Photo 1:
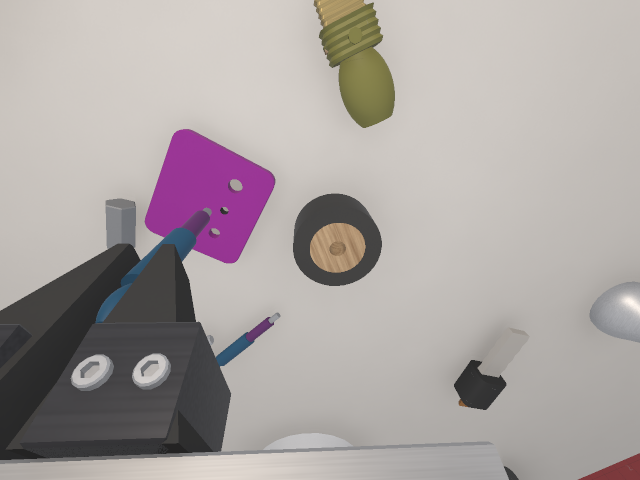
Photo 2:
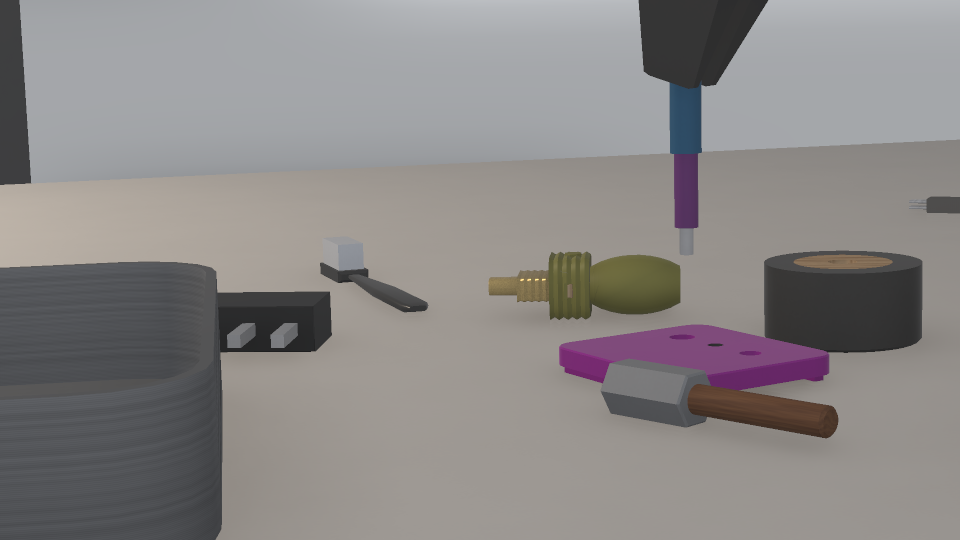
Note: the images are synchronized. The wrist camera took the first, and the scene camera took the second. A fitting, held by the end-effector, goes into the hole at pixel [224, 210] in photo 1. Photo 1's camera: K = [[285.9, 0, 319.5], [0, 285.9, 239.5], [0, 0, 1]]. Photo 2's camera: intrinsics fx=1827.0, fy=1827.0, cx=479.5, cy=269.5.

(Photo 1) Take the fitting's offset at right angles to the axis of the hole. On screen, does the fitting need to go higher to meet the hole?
No

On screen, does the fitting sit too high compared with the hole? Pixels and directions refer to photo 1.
Yes
